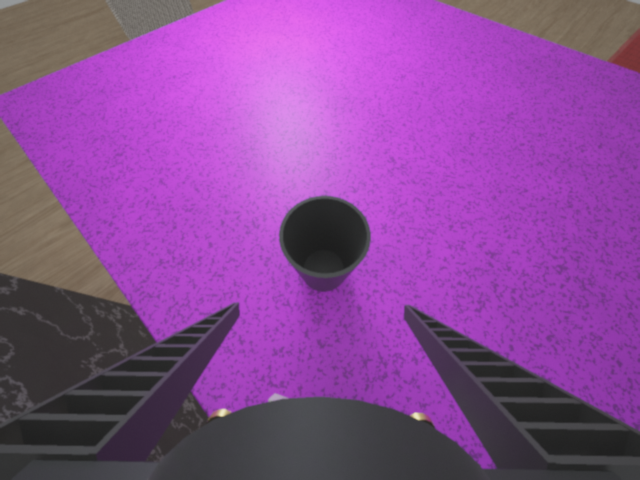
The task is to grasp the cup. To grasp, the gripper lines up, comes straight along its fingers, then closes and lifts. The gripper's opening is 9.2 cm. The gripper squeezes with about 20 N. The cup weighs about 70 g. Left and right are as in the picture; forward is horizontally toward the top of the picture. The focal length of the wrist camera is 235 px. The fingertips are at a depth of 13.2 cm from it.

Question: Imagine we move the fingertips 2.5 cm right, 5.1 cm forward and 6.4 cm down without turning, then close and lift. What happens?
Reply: A finger hits the cup on the way in.

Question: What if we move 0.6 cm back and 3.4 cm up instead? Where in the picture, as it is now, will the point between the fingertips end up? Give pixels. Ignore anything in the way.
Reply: [321, 311]

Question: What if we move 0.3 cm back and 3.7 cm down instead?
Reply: [321, 322]
